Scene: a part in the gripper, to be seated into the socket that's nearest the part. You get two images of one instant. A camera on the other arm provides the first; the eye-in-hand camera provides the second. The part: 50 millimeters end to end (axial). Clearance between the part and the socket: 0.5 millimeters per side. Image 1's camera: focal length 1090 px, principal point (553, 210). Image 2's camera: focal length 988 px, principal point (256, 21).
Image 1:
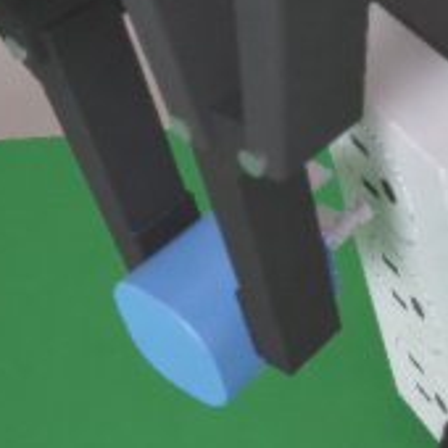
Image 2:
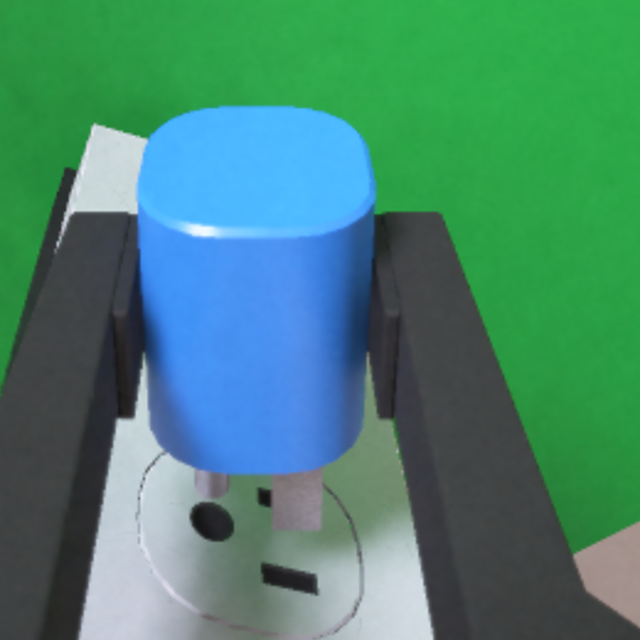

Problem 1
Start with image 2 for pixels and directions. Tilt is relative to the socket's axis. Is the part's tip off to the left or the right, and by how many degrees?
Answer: The right, 17.7°
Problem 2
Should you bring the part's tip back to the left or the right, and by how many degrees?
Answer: The left, 17.7°
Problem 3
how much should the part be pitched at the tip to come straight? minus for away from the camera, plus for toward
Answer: +8.5°
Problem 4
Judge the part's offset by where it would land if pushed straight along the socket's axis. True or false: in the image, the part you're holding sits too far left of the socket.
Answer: True
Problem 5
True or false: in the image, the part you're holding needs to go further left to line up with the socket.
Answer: False
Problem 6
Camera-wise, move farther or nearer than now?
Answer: Farther
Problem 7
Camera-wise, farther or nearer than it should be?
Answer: Nearer
